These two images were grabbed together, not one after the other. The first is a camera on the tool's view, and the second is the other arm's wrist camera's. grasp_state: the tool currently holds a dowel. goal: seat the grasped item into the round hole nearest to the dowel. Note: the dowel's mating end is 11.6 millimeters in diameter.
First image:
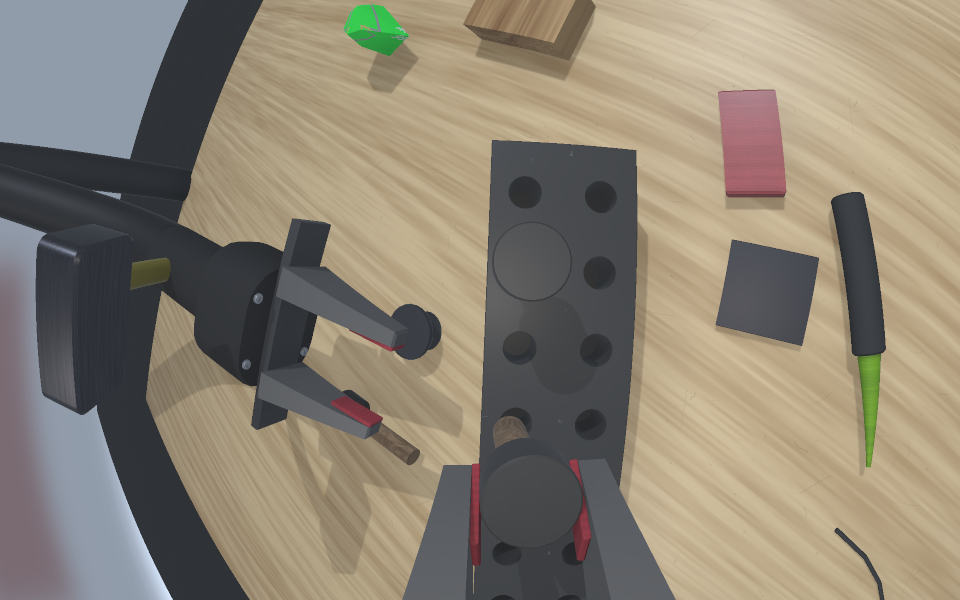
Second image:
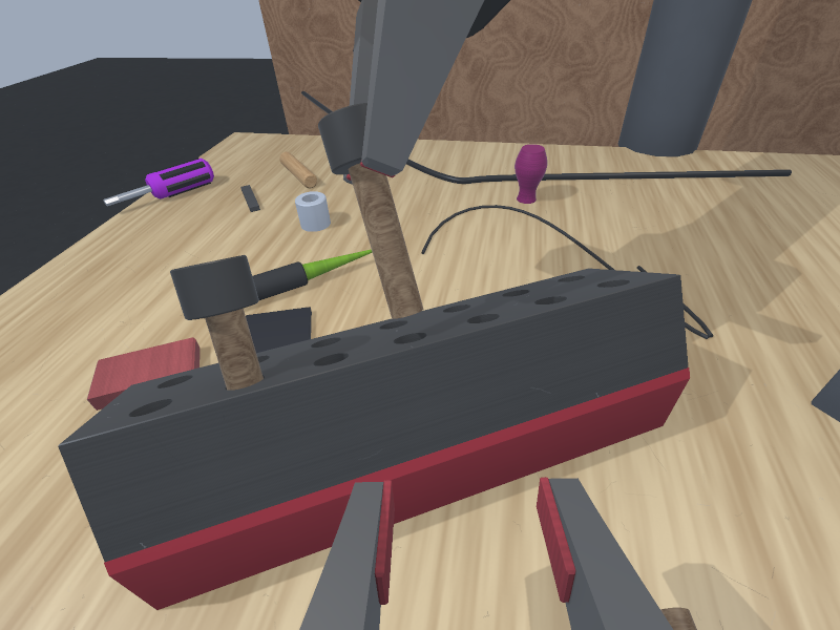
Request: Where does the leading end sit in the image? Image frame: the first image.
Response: [509, 431]

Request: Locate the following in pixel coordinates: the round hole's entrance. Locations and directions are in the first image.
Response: [515, 423]

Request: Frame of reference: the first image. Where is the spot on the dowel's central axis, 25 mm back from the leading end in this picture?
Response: [515, 451]

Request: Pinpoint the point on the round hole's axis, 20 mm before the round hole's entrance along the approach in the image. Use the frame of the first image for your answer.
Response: [518, 440]

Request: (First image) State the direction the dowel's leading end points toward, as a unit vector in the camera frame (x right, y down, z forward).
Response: [-0.01, 0.05, 1.00]

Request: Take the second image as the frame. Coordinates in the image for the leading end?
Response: [407, 313]

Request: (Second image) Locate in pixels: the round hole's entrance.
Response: [410, 338]

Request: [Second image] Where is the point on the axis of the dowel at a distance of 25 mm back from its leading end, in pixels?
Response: [387, 242]

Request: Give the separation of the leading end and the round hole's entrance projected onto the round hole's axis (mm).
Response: 9.5

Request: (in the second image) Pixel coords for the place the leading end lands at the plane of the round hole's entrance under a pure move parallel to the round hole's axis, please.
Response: [413, 339]

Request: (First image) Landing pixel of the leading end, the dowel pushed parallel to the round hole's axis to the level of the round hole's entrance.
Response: [508, 424]

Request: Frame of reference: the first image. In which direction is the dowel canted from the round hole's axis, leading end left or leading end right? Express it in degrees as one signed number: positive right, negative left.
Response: -3

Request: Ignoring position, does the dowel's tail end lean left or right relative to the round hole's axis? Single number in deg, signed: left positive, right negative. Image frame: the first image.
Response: -3

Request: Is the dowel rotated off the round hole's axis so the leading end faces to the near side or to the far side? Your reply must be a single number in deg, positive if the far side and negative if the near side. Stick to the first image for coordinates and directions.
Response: +3

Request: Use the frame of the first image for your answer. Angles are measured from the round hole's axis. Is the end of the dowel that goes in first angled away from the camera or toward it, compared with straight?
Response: away

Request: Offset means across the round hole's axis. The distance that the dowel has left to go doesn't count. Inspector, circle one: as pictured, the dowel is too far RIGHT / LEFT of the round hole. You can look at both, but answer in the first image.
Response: Left

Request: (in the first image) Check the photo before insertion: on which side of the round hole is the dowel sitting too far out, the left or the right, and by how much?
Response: The left, 2.7 mm
